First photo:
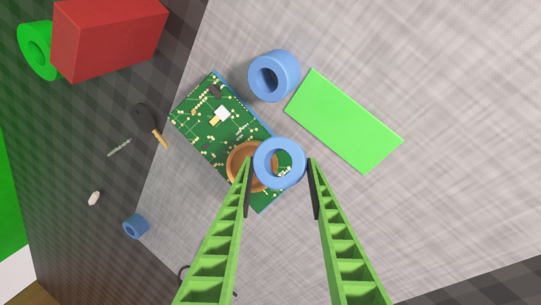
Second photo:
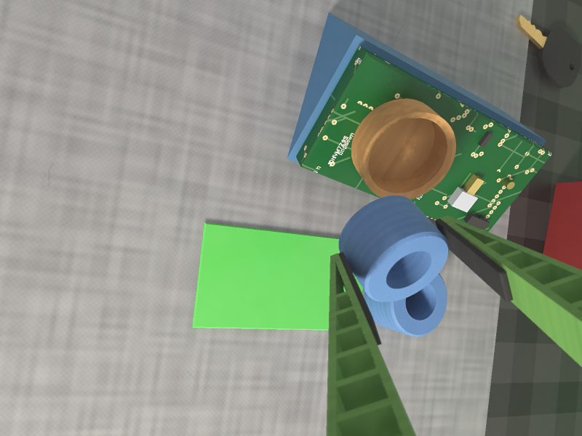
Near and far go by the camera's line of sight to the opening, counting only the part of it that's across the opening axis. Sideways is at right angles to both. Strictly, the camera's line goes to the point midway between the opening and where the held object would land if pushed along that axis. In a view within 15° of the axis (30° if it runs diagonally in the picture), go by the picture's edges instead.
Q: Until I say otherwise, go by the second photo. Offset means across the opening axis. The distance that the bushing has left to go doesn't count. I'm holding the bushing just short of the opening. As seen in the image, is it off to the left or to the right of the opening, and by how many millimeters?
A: To the left, 22 mm
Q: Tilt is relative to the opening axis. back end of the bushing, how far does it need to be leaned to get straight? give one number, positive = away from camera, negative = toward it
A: -12°
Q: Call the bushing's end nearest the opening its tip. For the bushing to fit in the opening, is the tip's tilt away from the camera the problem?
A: No
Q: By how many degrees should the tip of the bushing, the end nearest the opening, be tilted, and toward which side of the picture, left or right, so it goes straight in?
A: 4° to the right
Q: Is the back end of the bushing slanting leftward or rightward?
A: It slants rightward.
